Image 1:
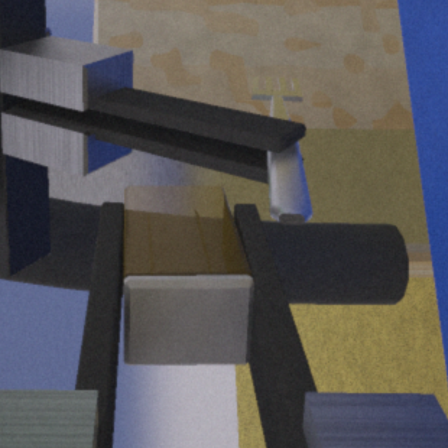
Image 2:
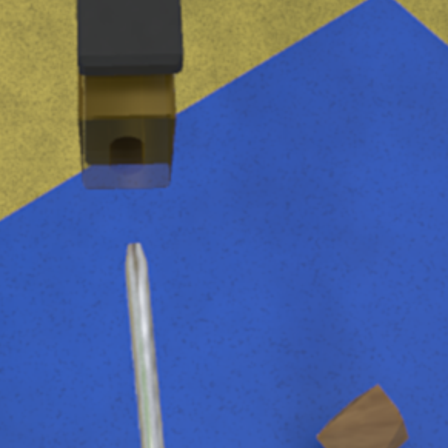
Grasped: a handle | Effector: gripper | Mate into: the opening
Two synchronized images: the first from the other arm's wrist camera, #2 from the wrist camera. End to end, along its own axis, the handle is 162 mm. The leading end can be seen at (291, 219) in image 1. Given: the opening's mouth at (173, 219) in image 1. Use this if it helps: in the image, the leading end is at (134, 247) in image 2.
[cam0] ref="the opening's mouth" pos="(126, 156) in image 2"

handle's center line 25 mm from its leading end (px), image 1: (287, 182)
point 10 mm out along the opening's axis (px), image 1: (170, 200)
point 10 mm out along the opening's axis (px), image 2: (128, 209)
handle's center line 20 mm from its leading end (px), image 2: (143, 349)
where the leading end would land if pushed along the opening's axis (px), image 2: (133, 232)
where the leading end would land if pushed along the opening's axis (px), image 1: (295, 226)
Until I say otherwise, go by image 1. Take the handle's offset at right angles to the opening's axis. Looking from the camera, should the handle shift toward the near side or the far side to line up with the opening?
Near side
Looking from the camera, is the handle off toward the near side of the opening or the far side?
Far side
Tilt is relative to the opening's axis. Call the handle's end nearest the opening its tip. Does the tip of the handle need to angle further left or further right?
Further right
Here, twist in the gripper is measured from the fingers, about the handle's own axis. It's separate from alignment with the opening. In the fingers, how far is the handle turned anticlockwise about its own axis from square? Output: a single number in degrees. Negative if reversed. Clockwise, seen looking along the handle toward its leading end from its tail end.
-1
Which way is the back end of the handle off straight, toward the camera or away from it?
Away from the camera, by 7°.
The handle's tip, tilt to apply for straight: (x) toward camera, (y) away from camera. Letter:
y
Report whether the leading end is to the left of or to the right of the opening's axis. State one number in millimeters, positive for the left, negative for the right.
-23
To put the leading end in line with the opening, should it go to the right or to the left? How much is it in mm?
23 mm left
